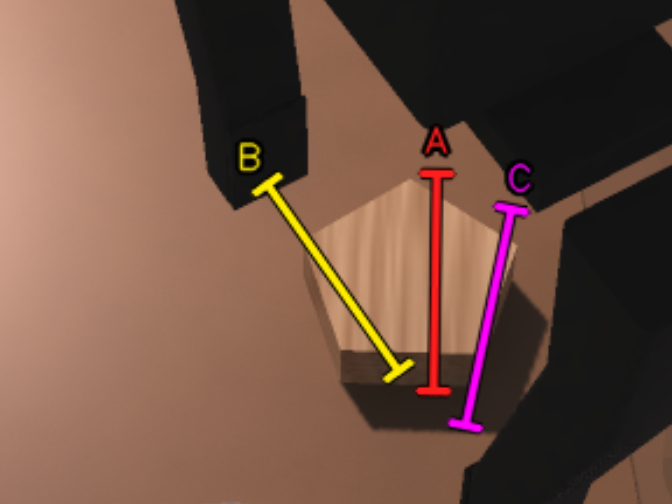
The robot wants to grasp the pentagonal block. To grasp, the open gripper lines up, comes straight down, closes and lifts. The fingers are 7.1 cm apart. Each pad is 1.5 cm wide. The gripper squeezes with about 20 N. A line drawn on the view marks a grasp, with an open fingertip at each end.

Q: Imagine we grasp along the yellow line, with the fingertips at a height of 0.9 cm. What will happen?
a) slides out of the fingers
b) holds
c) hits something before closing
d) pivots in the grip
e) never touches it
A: c
